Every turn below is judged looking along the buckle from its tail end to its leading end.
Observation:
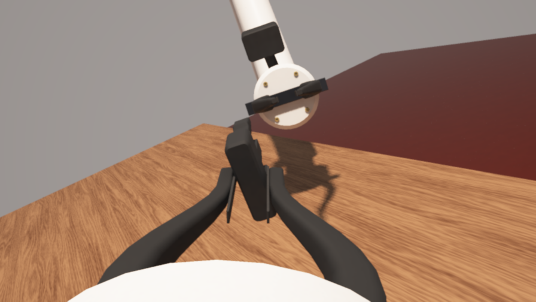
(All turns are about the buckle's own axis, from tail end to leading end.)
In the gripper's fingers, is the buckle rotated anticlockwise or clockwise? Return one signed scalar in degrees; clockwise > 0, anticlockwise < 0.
-19

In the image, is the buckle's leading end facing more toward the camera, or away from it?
Away
